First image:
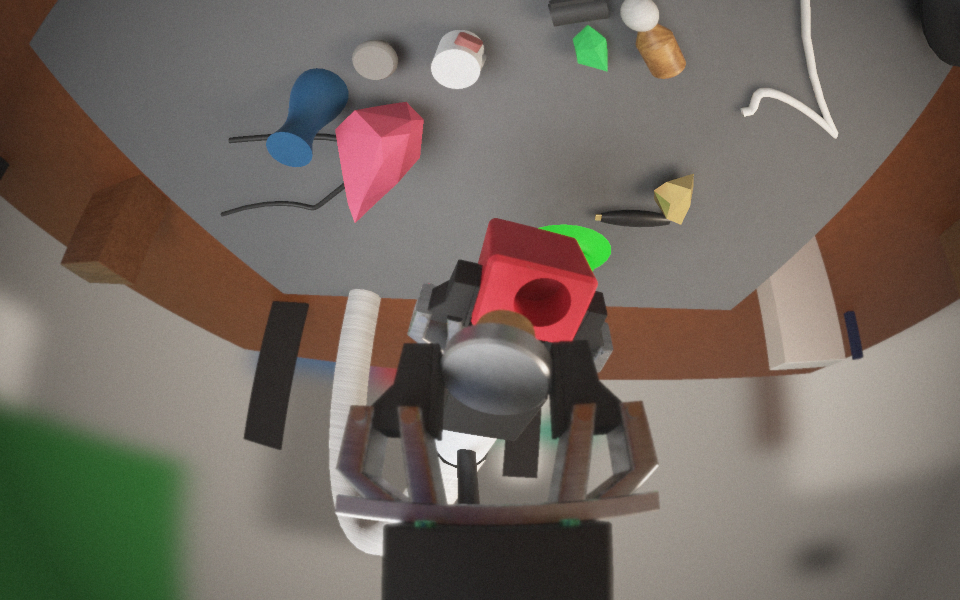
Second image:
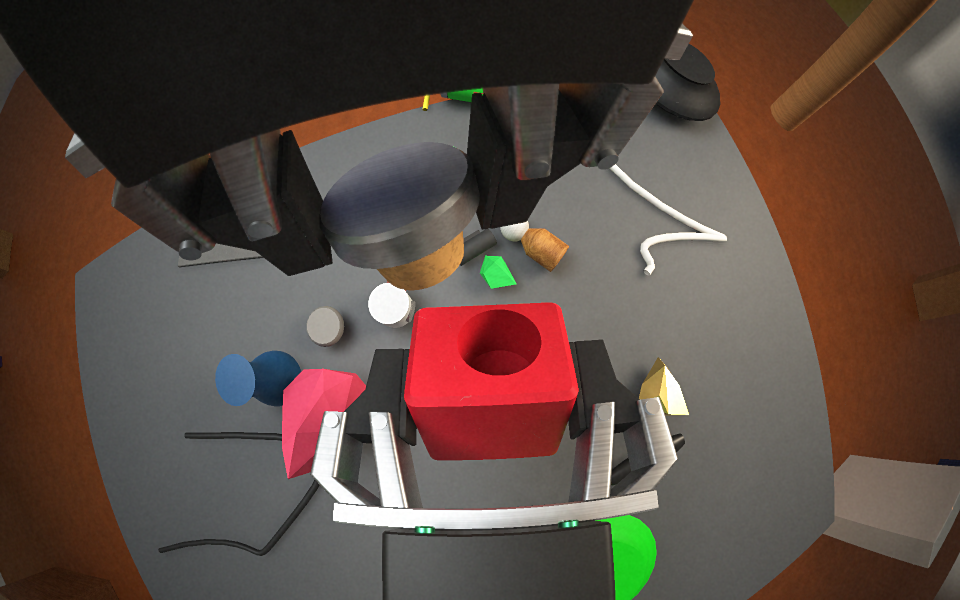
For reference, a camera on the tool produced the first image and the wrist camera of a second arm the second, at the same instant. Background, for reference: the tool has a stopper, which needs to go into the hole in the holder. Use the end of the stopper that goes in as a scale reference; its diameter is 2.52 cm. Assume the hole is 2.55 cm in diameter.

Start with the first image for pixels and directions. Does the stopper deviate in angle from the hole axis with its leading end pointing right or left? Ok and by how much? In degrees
Right, 11°
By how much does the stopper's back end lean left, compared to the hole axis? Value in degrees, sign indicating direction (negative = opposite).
11
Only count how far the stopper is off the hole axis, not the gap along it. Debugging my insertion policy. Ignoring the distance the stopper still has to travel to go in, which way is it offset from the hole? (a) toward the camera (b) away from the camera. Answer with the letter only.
a
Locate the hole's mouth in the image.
(542, 303)
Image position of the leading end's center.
(505, 333)
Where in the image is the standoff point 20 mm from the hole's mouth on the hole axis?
(548, 331)
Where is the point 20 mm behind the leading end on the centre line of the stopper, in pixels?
(495, 375)
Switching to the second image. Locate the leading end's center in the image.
(422, 257)
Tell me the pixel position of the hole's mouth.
(499, 340)
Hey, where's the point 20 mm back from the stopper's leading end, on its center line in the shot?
(395, 194)
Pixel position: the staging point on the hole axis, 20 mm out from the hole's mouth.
(498, 292)
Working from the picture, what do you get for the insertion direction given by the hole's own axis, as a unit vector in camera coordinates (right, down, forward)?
[0.04, 0.71, 0.70]
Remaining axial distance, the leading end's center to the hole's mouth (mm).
30.8 mm
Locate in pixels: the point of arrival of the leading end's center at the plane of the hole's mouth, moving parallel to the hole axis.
(437, 335)
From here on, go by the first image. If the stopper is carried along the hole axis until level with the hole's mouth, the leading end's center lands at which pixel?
(502, 288)
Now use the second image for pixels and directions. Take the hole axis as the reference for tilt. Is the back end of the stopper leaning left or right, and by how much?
Left, 9°
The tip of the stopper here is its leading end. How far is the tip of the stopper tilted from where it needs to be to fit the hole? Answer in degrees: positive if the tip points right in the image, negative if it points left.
+9°
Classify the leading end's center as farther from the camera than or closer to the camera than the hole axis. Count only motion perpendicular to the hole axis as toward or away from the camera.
Farther
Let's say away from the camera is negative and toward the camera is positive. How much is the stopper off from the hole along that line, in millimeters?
-4.6 mm
